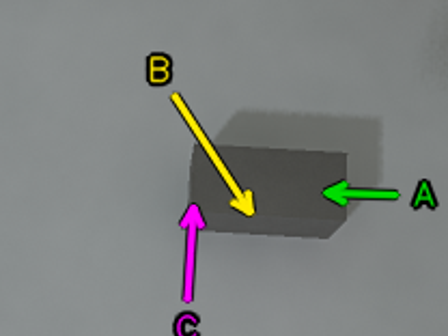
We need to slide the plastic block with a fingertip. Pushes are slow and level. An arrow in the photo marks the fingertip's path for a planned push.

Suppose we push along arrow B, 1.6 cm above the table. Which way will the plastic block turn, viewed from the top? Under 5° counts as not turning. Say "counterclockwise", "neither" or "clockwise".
counterclockwise
